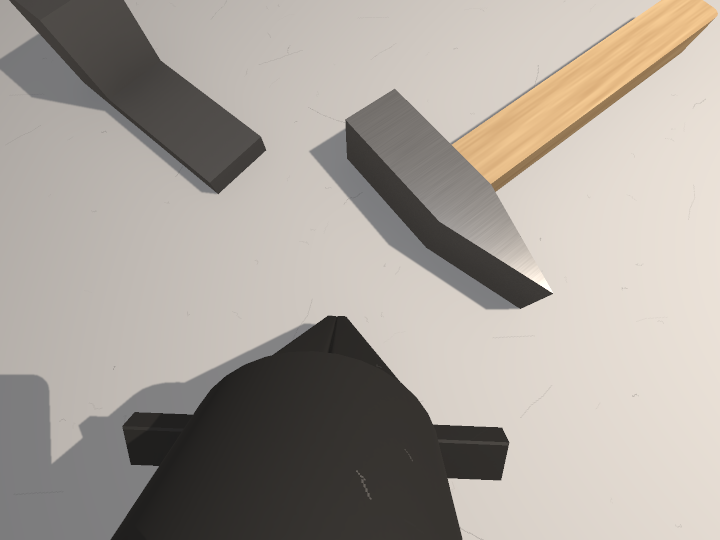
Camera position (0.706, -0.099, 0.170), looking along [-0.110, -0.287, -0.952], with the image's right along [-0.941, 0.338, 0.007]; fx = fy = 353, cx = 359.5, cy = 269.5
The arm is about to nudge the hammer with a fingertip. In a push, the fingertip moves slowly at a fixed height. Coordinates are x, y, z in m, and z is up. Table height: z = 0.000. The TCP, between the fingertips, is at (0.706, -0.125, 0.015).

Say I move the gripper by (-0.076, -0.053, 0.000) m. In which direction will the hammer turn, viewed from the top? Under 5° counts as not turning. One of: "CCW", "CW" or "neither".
neither

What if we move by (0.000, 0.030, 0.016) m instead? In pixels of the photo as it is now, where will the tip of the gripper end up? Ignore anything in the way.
(359, 394)

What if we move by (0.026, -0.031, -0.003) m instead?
(262, 284)
